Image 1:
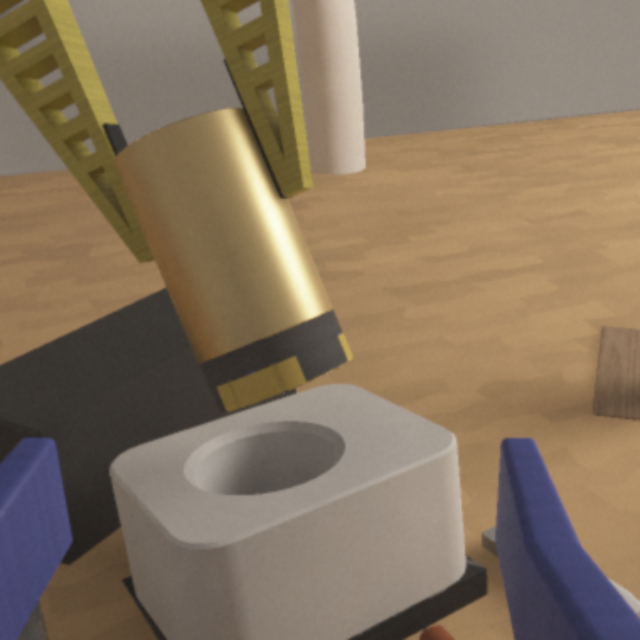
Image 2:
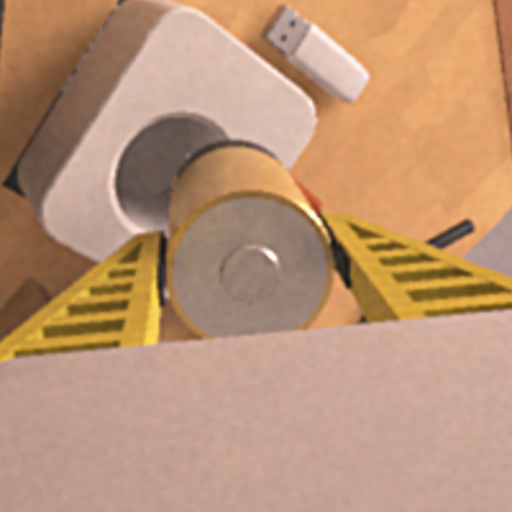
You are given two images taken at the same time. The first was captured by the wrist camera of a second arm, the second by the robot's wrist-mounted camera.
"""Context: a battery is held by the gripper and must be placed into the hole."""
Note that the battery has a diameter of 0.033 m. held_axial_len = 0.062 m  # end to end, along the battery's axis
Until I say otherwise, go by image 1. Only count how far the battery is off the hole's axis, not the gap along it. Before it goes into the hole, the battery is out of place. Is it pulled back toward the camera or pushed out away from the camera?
Pulled back
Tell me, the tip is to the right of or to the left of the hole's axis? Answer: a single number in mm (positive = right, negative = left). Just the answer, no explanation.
7
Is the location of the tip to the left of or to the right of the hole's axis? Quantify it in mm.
right, 7 mm
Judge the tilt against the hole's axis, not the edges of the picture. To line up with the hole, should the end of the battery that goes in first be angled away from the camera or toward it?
away
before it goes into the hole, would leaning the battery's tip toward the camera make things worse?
yes
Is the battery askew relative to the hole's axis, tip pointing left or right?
right
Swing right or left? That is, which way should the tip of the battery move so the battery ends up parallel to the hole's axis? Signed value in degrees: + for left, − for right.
14
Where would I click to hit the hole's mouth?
(265, 455)
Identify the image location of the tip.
(287, 385)
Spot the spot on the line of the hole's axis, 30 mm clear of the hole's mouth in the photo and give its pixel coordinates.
(247, 338)
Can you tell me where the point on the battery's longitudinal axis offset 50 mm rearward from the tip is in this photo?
(202, 183)
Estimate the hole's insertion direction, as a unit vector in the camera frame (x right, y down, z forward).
[0.09, 0.95, 0.30]
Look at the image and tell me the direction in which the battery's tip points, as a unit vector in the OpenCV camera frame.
[0.38, 0.92, 0.06]
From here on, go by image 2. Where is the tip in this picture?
(232, 201)
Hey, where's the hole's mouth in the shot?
(175, 179)
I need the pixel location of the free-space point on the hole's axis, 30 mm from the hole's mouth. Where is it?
(216, 215)
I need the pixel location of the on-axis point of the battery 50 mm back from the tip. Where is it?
(245, 256)
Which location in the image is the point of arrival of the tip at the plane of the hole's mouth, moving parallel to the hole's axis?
(205, 179)
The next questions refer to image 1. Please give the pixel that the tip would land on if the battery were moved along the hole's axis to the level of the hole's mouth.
(297, 459)
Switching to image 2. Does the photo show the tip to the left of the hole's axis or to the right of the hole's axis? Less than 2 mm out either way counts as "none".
right
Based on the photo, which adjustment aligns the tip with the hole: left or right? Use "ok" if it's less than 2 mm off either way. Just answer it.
left
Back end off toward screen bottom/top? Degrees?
Toward screen top, 7°
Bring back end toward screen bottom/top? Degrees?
Toward screen bottom, 7°
